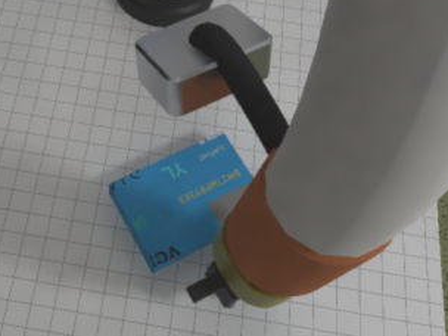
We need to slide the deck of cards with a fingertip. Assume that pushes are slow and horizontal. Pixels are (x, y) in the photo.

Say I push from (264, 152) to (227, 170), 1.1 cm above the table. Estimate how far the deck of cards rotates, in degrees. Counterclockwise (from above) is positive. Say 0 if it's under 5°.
0
